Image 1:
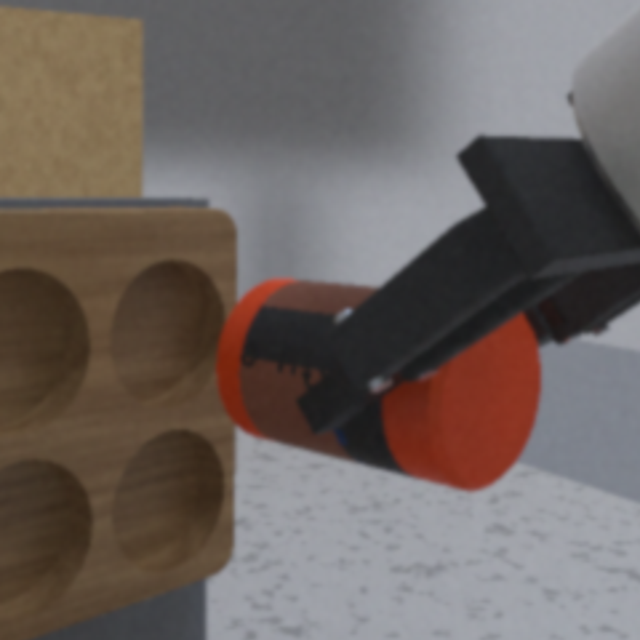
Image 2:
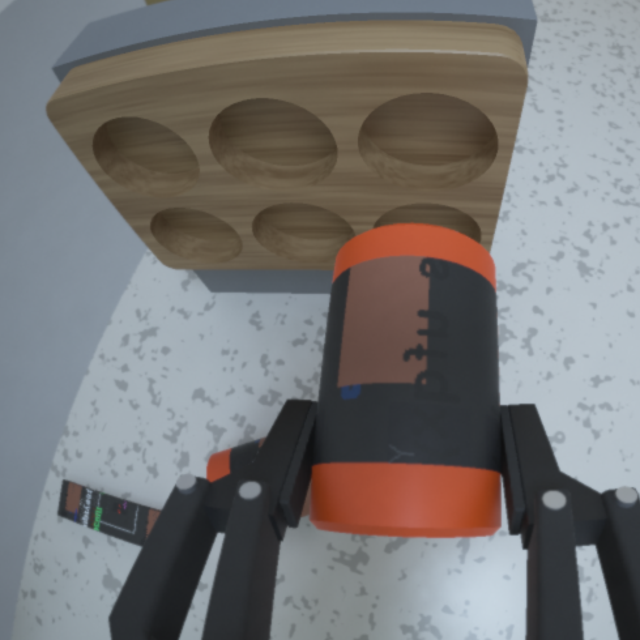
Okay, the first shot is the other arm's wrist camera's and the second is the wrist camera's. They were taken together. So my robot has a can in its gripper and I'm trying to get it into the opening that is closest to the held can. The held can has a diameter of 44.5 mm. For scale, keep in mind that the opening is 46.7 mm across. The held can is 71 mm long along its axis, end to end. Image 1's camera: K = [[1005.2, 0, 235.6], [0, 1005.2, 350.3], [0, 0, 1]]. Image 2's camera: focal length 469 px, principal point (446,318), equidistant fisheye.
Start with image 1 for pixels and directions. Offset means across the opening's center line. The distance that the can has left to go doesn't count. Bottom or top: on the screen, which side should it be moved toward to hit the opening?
top

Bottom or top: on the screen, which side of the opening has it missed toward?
bottom

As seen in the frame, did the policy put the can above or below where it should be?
Below

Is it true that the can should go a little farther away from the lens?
Yes

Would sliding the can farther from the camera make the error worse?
No
